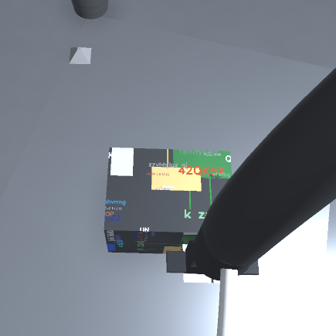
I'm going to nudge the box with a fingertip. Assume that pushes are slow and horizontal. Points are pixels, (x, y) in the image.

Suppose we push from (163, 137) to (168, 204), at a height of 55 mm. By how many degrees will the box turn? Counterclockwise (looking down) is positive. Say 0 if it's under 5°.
0
